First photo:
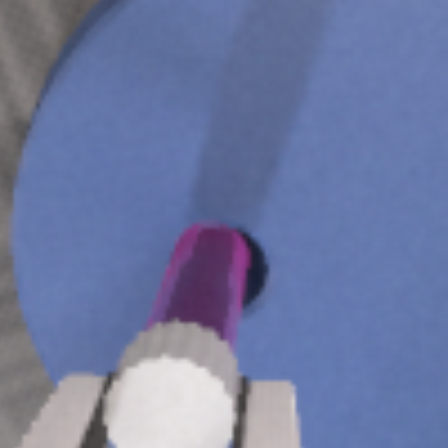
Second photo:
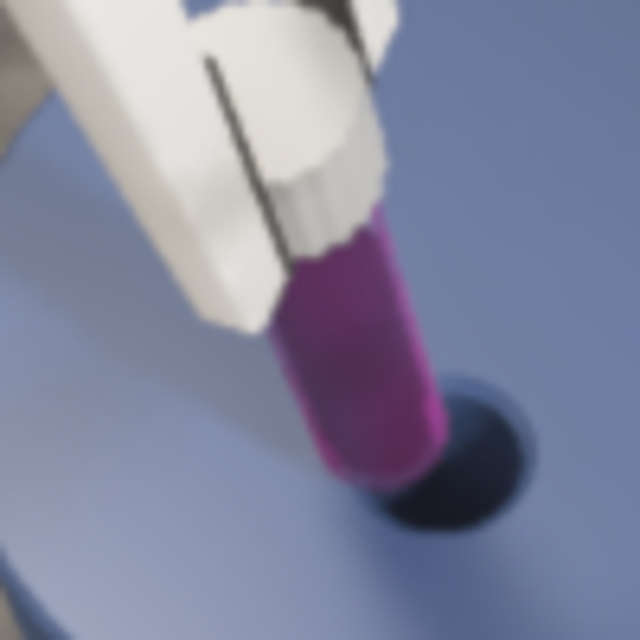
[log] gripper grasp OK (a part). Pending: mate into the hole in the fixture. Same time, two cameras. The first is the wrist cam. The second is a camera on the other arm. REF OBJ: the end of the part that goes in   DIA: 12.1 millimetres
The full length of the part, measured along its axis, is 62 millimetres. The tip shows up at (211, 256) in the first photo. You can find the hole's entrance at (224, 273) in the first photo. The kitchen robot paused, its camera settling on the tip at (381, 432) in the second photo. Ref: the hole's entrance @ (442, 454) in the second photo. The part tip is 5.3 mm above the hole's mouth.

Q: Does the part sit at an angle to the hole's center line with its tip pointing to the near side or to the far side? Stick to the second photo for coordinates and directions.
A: Far side
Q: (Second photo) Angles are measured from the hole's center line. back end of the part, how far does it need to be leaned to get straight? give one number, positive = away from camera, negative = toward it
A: +8°
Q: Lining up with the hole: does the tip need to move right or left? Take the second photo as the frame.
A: Right
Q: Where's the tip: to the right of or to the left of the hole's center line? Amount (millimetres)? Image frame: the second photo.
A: Left, 5.3 mm
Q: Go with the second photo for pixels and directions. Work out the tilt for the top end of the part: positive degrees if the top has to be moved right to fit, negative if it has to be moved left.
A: +4°
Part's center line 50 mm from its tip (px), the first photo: (180, 376)
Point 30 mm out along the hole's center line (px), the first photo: (243, 338)
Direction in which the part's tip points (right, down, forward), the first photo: [0.00, -0.41, 0.91]
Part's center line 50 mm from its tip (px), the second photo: (287, 175)
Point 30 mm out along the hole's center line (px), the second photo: (421, 272)
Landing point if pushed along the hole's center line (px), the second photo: (385, 462)
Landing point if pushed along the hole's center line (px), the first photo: (208, 246)
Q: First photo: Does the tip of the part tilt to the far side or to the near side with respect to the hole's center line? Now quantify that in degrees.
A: Far side, 3°
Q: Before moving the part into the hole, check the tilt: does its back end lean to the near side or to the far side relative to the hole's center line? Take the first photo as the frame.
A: Near side
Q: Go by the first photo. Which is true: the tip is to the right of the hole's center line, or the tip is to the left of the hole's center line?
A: Left
